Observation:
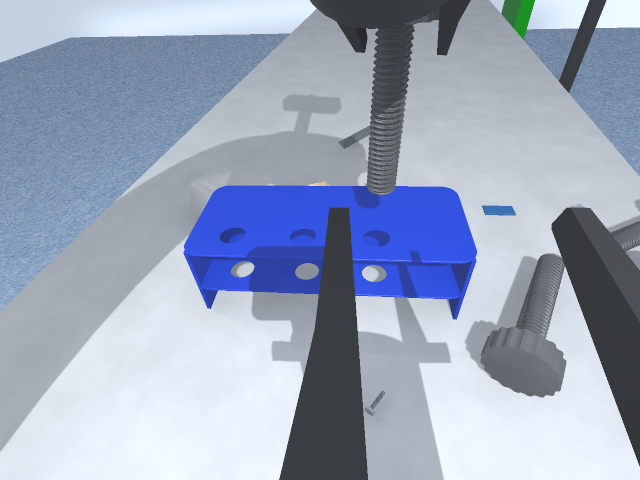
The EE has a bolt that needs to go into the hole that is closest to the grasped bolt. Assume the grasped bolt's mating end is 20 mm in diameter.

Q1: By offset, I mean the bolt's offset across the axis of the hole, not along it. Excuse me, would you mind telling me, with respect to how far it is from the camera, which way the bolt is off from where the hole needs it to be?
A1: Too far from the camera
